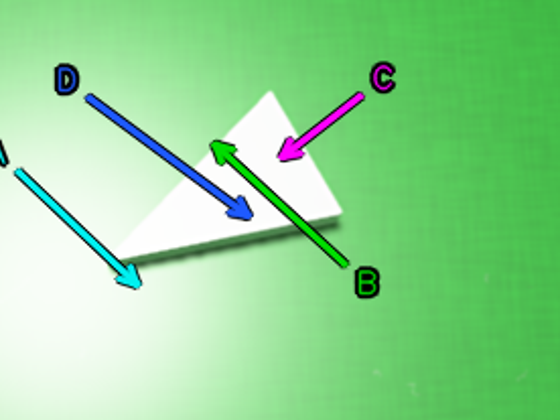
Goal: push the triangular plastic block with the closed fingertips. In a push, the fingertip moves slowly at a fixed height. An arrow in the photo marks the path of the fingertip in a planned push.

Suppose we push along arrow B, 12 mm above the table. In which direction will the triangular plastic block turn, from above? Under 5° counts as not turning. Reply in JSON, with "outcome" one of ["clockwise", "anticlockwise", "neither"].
{"outcome": "anticlockwise"}
